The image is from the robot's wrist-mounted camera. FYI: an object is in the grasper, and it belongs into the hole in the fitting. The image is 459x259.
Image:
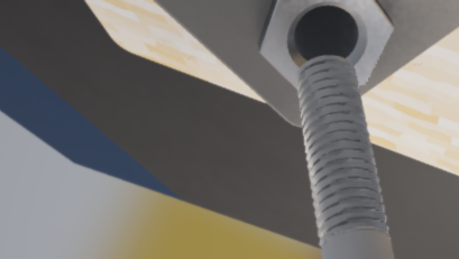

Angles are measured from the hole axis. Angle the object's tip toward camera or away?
away

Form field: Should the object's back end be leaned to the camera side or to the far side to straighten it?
The back end should be leaned 12.1° to the camera side.

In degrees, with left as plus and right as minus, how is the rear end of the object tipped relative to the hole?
+3.7°

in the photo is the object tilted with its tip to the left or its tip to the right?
right

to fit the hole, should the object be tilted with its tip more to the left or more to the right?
left

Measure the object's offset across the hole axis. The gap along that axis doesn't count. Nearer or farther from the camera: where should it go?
nearer

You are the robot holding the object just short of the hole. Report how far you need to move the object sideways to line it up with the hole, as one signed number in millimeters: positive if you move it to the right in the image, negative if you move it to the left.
+2.8 mm

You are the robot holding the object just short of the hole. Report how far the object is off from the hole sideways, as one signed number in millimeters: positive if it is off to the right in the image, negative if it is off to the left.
-2.8 mm

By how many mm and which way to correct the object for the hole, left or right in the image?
2.8 mm right
